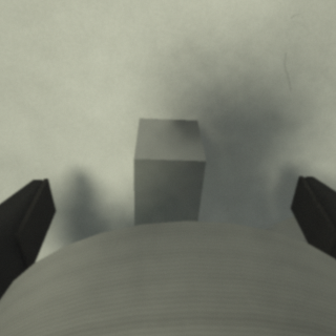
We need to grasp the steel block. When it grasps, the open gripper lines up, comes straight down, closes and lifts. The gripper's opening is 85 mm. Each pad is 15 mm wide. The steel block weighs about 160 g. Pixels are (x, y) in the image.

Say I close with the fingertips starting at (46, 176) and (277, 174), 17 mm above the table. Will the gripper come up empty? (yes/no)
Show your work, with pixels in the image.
Way in: clear.
The fingers overlap it by 11 mm from their tips.
Width at the pads: 22 mm
Once gripped, the pads press on it head-on.
Weight: about 160 g
Center of mass: (167, 173), 1 mm horizontally from the middle of where it's gripped
The pads can hold that.
Answer: no
